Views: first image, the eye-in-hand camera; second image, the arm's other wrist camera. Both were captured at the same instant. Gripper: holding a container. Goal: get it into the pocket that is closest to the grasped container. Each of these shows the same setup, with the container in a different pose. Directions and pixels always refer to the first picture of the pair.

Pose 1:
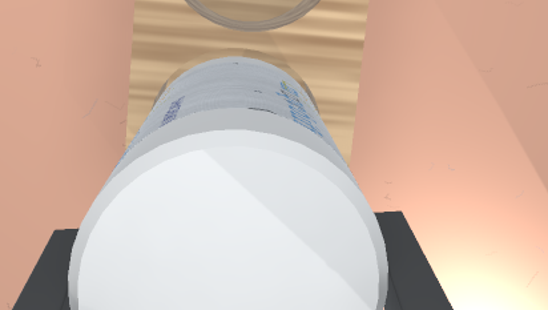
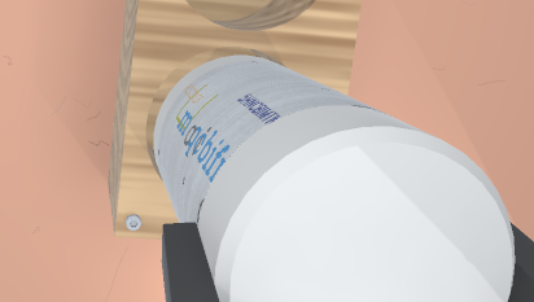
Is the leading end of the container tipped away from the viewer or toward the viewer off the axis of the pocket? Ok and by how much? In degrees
0°
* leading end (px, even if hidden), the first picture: [235, 140]

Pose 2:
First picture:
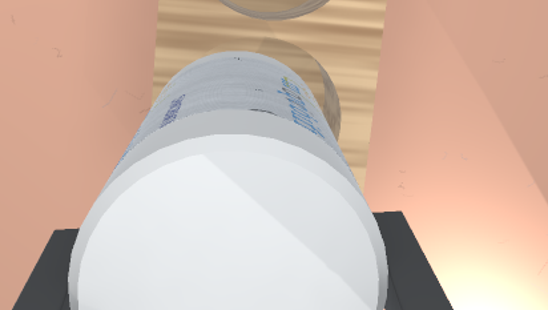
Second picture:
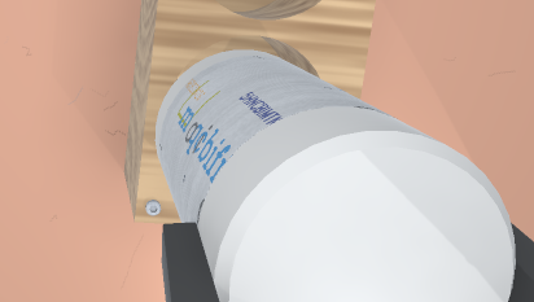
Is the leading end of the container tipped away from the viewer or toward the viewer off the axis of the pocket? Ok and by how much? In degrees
toward, 2°
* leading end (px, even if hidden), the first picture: [236, 134]

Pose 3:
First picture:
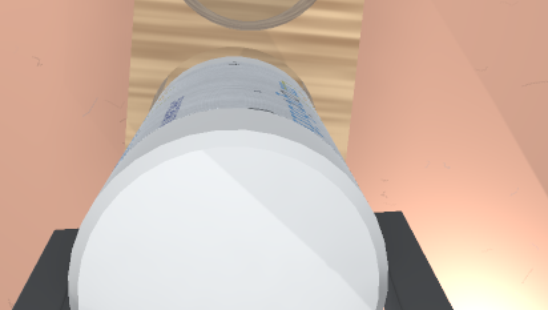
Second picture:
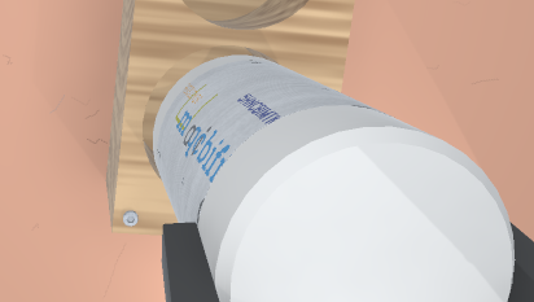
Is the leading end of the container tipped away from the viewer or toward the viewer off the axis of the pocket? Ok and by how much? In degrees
0°
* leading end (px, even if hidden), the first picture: [234, 140]

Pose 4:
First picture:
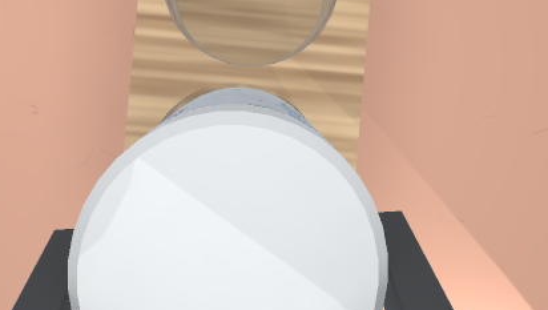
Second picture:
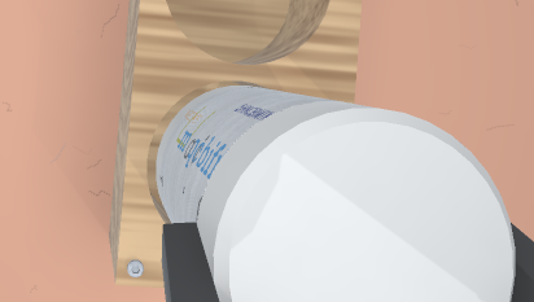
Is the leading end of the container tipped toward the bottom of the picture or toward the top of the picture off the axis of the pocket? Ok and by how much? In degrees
0°
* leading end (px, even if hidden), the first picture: [237, 172]

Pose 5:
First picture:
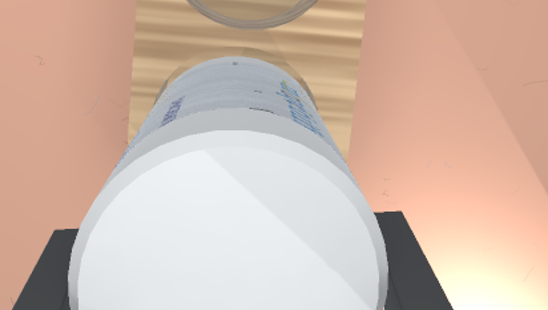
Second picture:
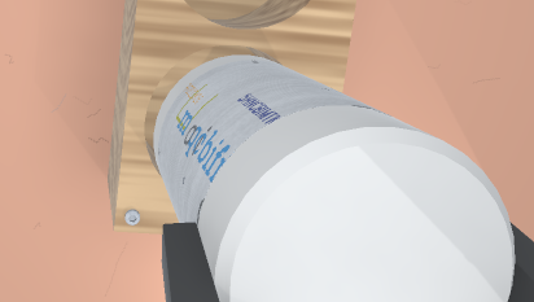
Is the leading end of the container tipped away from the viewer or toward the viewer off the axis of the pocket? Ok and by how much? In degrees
0°
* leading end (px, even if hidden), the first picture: [235, 140]
